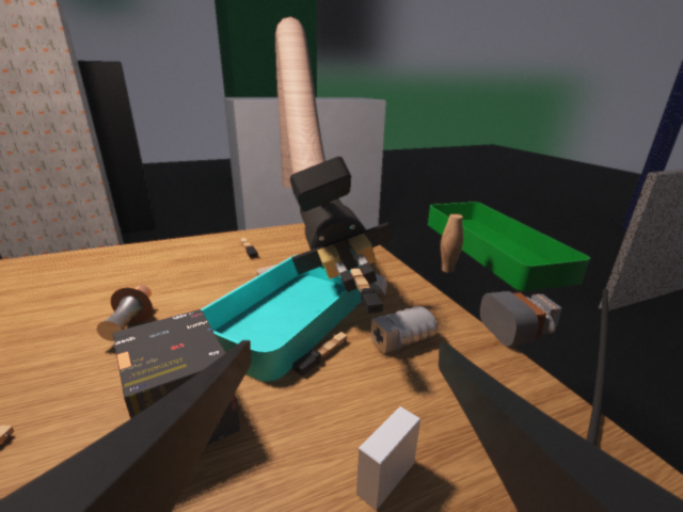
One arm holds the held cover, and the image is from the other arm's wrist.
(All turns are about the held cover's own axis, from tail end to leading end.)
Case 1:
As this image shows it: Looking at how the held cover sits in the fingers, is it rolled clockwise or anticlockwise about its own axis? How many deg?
Clockwise, 17.4 degrees
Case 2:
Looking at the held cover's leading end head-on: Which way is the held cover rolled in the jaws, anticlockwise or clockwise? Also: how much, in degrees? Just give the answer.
Clockwise, 17.4 degrees
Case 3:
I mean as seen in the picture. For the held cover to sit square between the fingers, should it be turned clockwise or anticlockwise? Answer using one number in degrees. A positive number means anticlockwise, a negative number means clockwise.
17.4
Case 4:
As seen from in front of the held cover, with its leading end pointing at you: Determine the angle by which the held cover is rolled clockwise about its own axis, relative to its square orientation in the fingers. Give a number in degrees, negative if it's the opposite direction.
17.4
